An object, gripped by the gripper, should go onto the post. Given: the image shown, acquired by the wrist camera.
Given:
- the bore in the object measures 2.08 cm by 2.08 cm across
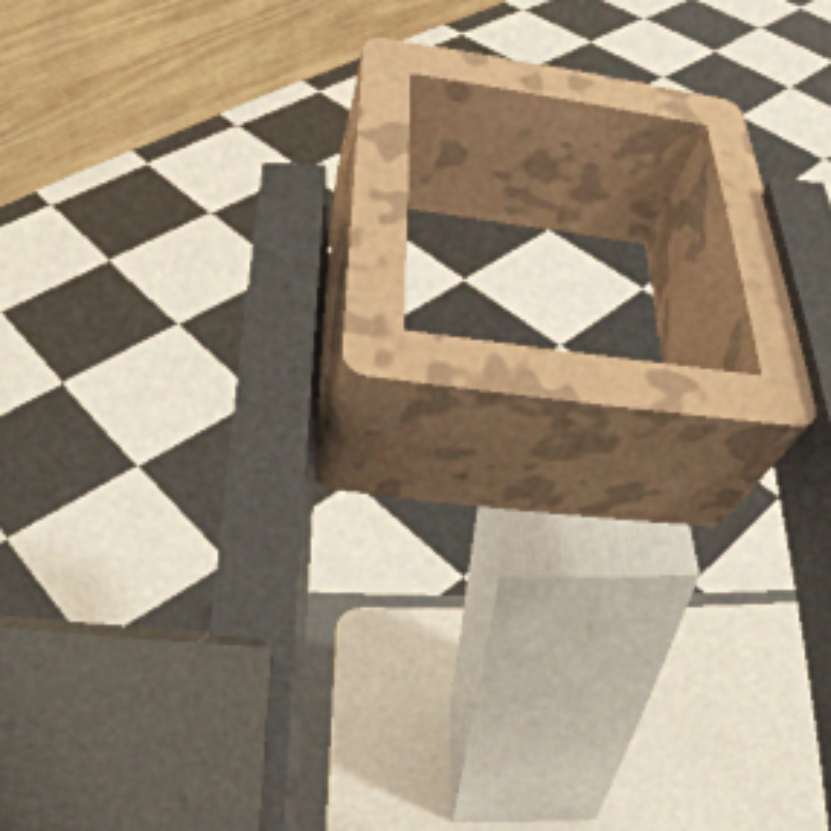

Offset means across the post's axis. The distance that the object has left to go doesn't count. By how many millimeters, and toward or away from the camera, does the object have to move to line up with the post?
5 mm away from the camera.
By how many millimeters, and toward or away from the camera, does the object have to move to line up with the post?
5 mm away from the camera.
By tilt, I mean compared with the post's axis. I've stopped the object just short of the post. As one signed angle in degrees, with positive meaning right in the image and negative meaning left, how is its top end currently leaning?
11°
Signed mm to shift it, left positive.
-7 mm
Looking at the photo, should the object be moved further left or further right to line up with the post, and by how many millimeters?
Further right, 7 mm
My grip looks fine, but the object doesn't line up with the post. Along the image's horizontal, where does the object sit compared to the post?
To the left of it.
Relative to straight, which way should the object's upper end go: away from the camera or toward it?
Its upper end should go away from the camera.
